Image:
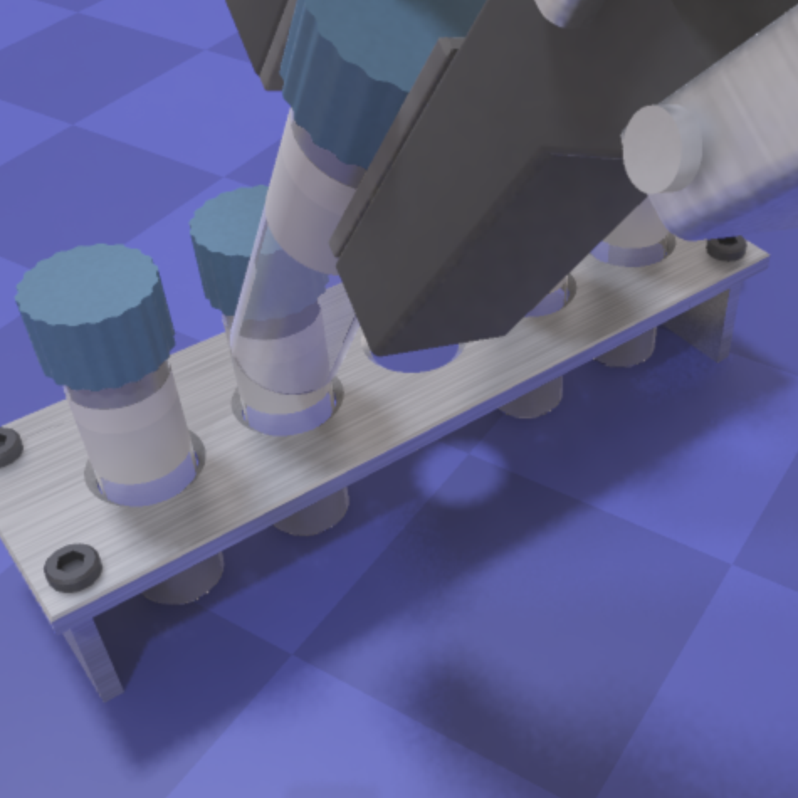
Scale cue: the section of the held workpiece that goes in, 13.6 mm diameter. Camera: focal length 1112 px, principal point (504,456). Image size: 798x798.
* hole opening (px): (414,338)
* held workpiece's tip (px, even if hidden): (286,348)
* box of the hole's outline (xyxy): [369, 311, 458, 367]
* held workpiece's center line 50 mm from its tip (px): (392,57)
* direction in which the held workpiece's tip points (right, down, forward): [-0.34, 0.40, 0.85]
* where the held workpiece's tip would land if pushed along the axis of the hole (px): (312,495)
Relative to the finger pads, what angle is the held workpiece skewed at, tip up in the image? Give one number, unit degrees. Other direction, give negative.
0
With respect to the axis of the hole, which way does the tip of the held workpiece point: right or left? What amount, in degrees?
left, 17°
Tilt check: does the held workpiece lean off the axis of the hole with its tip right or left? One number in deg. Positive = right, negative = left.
-17
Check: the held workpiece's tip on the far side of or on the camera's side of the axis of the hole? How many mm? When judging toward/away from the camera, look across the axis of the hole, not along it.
camera's side, 31.7 mm
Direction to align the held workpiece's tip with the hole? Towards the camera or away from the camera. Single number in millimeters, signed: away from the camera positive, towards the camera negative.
31.7
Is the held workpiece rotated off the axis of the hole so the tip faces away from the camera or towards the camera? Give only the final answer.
away
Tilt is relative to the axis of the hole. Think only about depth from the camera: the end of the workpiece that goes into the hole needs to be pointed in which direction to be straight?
Toward the camera
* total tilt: 28°
